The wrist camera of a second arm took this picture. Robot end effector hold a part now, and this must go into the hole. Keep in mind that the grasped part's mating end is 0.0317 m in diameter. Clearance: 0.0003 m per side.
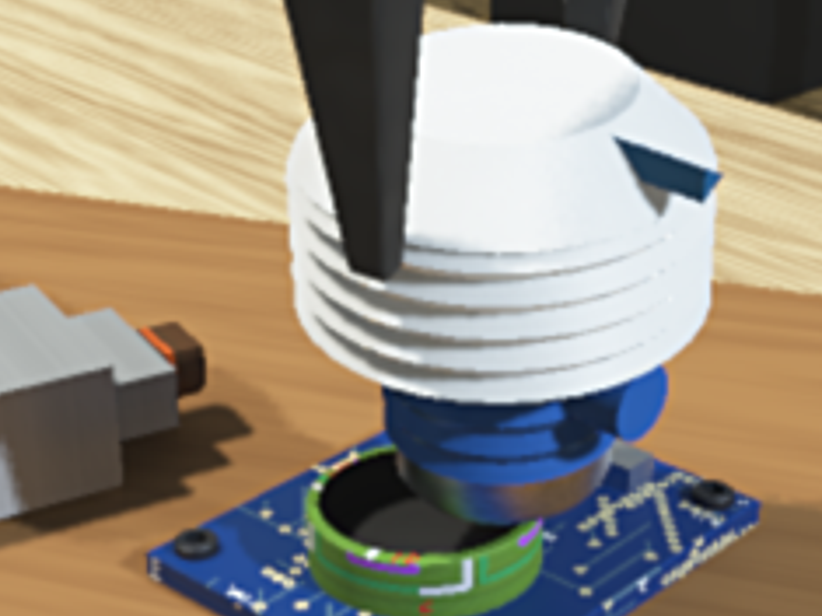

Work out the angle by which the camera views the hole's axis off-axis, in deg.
60

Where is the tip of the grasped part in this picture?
(503, 461)

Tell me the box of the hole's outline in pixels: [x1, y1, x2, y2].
[318, 446, 531, 555]

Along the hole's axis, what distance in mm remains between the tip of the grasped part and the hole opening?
6.8 mm

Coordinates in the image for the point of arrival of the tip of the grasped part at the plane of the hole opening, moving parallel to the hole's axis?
(502, 500)

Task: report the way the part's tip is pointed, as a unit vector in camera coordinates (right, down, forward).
[0.02, 0.85, 0.53]

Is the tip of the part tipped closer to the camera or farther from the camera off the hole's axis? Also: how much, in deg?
7° farther

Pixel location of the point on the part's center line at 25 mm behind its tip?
(502, 318)

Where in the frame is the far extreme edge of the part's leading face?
(501, 403)

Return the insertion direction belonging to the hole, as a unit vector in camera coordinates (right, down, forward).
[0.00, 0.91, 0.42]

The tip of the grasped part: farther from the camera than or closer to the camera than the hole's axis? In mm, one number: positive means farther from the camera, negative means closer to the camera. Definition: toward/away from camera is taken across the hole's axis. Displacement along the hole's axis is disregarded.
-0.7

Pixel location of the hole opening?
(424, 498)

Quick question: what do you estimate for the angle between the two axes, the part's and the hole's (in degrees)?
7
